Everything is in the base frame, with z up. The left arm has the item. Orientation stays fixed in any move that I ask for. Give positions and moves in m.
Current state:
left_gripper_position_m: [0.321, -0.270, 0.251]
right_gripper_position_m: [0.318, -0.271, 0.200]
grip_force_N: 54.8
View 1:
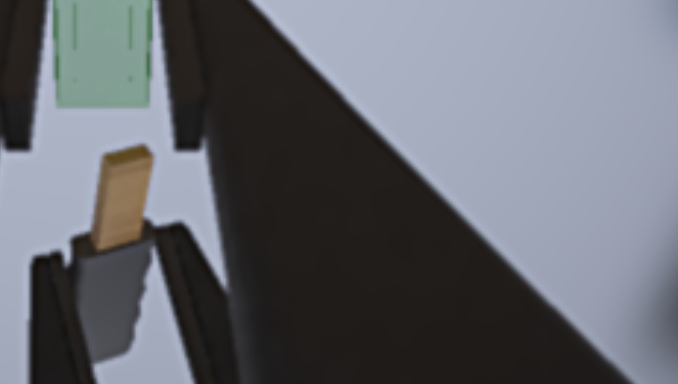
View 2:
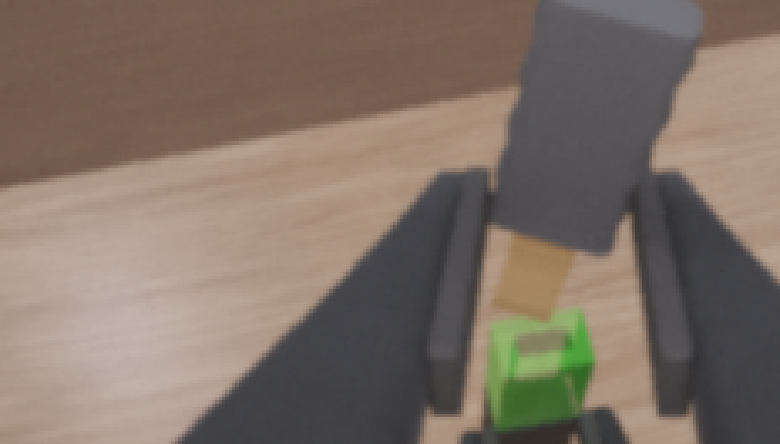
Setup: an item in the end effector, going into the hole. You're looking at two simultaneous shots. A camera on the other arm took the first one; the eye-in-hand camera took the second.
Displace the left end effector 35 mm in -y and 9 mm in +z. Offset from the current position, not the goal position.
[0.000, -0.035, 0.009]
